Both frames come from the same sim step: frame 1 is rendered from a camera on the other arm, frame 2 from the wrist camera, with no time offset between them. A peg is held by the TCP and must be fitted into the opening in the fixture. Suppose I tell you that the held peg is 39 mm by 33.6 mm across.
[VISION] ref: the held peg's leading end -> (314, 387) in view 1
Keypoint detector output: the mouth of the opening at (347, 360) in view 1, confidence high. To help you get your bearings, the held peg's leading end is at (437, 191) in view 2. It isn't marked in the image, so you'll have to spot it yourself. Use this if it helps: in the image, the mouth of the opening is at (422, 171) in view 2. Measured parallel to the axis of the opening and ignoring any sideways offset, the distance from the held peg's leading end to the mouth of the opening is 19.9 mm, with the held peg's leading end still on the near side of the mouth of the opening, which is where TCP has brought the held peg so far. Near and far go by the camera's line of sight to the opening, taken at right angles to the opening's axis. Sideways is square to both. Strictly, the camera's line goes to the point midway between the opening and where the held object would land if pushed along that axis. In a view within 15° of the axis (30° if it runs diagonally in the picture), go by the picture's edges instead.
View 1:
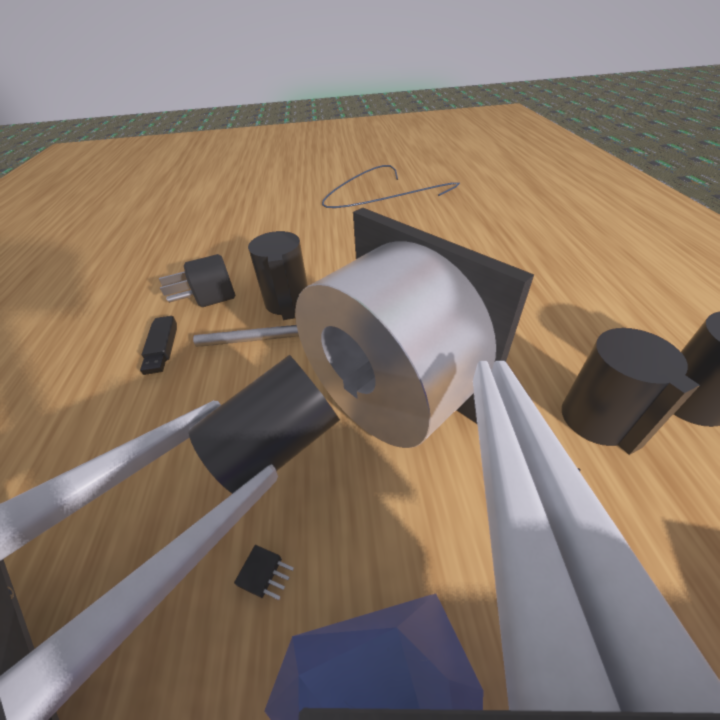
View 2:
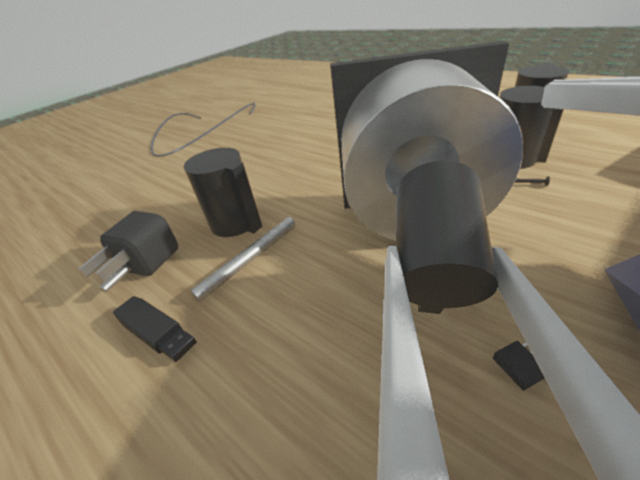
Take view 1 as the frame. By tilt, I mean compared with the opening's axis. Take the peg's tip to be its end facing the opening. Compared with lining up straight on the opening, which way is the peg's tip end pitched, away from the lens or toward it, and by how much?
Toward the lens, 17°
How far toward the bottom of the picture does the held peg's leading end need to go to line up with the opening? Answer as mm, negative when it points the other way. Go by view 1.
-1.2
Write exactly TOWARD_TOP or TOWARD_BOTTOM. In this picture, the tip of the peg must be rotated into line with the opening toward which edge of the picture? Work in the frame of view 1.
TOWARD_BOTTOM
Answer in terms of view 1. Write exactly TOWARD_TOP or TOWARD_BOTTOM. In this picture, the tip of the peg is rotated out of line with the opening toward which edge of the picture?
TOWARD_TOP
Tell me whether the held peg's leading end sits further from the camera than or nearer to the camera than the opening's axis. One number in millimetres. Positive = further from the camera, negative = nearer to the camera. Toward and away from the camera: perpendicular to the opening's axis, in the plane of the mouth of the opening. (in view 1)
-2.1
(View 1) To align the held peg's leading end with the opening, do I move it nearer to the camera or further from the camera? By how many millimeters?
Further, 2.1 mm
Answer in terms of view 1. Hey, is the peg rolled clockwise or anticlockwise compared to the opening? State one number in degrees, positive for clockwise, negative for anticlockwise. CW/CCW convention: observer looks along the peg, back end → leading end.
7
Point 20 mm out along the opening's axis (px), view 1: (311, 386)
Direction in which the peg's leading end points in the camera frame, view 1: [0.78, -0.60, 0.18]
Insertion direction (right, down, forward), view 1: [0.72, -0.52, 0.46]
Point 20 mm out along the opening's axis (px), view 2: (431, 193)
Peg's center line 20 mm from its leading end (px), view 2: (440, 228)
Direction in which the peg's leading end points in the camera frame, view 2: [0.13, -0.83, 0.55]
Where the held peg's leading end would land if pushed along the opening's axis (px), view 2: (426, 168)
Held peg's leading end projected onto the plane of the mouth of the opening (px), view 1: (350, 361)
